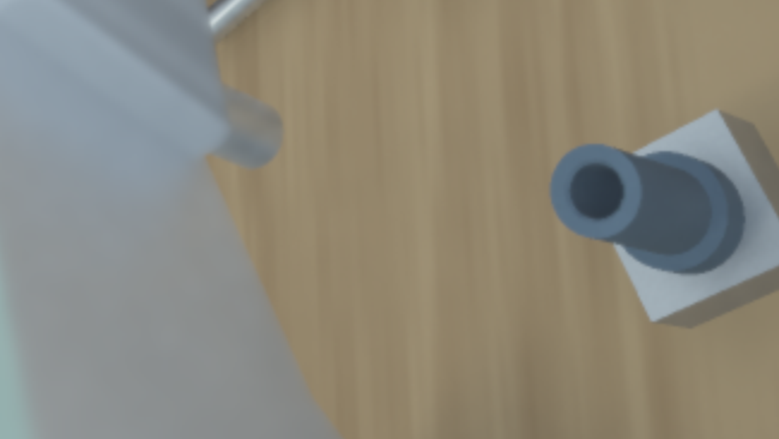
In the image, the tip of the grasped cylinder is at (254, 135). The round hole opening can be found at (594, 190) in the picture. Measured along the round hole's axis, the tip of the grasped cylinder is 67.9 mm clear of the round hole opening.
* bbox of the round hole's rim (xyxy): [568, 162, 621, 218]
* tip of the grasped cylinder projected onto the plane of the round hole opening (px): (597, 220)
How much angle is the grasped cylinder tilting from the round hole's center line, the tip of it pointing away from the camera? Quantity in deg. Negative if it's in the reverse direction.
2
